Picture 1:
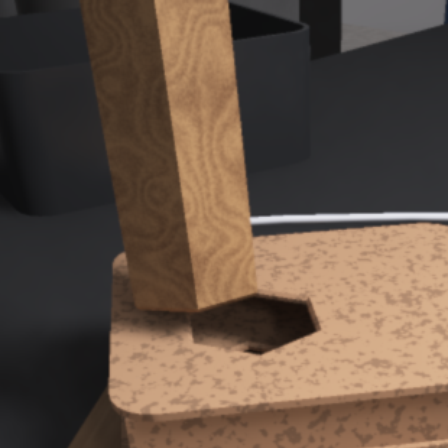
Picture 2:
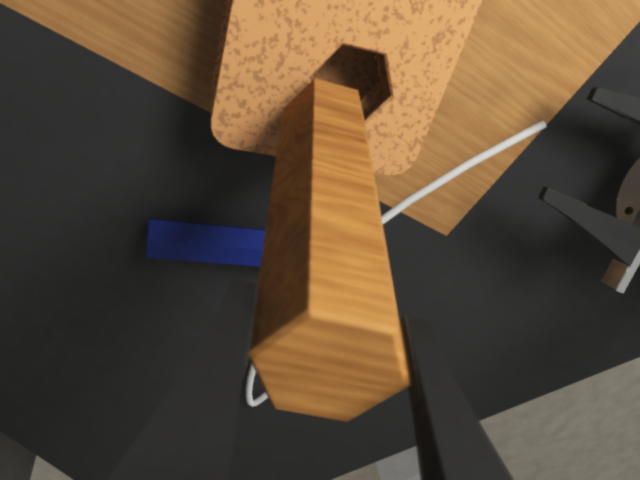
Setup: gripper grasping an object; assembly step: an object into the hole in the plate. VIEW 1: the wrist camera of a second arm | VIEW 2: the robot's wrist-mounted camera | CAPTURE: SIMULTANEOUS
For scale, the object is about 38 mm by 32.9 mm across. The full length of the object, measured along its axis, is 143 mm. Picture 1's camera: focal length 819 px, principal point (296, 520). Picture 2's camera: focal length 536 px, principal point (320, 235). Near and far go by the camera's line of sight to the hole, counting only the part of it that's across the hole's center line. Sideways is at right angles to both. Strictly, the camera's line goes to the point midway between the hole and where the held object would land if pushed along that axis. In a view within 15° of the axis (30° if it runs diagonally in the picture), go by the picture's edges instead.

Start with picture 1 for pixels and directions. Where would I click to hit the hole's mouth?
(251, 318)

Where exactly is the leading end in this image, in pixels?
(195, 294)

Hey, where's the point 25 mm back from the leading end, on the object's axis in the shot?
(182, 199)

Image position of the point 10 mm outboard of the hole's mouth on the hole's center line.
(249, 284)

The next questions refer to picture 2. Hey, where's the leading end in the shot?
(325, 118)

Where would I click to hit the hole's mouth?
(351, 88)

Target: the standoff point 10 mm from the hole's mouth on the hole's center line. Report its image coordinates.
(357, 96)

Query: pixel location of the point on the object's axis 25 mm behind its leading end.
(325, 143)

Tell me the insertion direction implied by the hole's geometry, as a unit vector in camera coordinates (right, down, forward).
[-0.18, -0.58, 0.79]

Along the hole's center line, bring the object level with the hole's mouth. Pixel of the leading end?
(323, 114)

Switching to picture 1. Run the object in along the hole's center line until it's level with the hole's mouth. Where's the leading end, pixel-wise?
(197, 308)

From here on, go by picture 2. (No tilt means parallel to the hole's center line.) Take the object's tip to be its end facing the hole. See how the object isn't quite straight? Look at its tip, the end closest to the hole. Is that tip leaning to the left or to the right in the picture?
Right

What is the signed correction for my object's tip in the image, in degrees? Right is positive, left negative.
-9°

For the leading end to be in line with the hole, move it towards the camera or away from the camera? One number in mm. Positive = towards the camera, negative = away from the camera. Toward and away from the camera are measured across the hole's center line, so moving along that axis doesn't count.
4.2

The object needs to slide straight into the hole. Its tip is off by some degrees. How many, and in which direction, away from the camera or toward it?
6 degrees, away from the camera.
